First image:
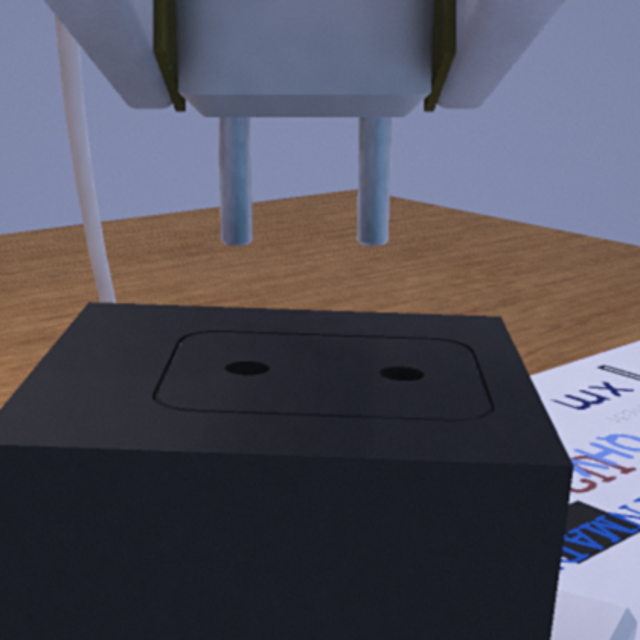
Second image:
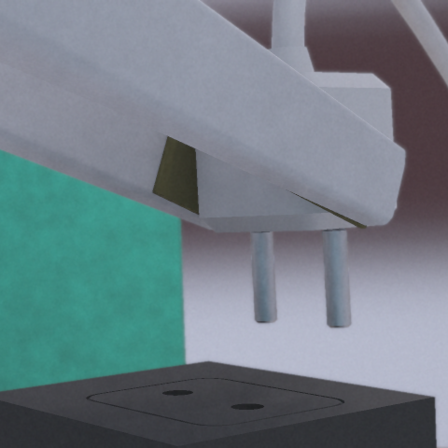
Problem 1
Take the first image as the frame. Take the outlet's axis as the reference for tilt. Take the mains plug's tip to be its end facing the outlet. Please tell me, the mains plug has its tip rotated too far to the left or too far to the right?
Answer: Too far to the right.
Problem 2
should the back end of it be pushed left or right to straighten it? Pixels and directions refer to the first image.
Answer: right
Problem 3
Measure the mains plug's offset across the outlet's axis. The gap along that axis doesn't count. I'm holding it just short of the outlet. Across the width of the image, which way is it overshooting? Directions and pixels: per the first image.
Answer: To the left.
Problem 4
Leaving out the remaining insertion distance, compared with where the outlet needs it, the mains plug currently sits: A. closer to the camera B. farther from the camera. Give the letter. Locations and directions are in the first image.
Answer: B
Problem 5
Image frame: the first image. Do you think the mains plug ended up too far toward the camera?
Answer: No
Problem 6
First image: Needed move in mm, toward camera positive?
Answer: 25 mm
